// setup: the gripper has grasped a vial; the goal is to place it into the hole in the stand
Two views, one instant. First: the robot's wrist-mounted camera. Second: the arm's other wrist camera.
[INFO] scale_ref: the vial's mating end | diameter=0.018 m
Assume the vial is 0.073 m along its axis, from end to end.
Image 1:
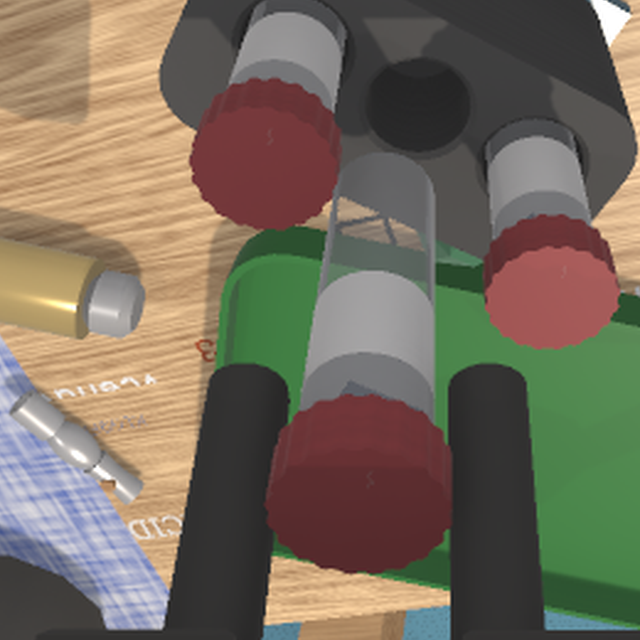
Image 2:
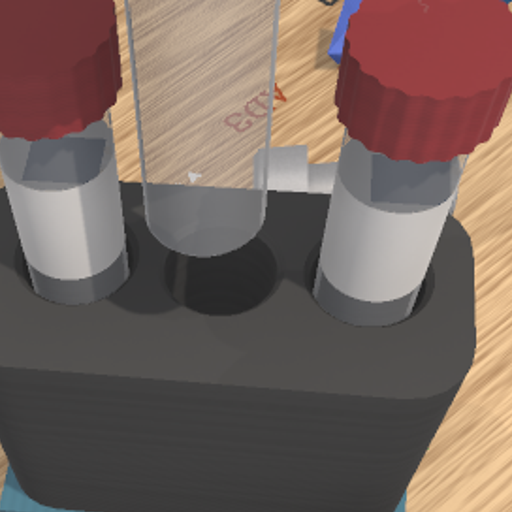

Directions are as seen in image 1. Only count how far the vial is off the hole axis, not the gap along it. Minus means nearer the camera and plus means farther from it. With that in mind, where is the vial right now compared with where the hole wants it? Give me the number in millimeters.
+6.8 mm

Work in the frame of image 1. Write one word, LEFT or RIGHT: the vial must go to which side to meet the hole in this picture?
RIGHT

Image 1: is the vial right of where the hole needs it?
no

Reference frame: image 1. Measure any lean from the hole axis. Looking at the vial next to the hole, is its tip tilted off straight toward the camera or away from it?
Its tip is tilted off away from the camera.

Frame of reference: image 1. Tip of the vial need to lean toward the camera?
Yes

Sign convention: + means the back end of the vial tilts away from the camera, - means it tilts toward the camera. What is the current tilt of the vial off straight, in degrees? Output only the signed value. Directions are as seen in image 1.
-3
